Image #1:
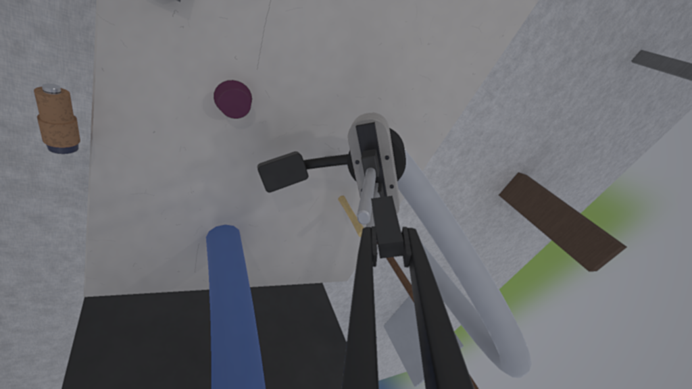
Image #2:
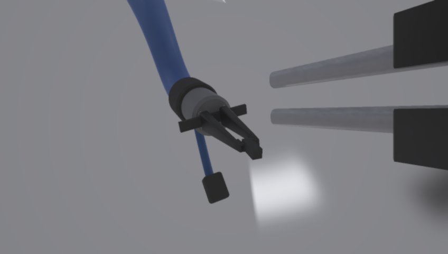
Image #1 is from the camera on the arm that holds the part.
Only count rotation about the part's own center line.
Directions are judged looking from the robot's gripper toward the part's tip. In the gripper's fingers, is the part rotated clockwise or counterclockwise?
Counterclockwise
